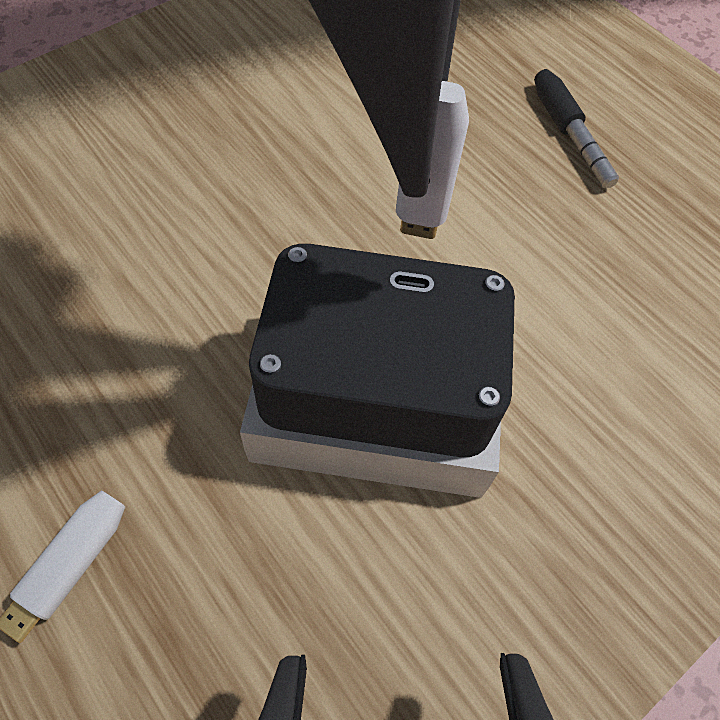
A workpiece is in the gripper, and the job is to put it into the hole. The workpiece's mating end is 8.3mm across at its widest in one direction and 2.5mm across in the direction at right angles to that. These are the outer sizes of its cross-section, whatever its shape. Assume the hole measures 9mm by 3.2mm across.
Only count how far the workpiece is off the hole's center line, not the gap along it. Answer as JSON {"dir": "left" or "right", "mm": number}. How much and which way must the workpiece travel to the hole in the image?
{"dir": "right", "mm": 0.7}

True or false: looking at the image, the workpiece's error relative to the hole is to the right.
False

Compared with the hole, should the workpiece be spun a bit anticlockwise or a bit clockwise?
anticlockwise

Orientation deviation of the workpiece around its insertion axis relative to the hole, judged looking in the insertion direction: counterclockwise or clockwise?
clockwise

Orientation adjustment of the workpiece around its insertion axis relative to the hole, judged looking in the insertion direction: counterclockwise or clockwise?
counterclockwise

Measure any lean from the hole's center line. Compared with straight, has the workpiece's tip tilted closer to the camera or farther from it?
Farther from the camera.
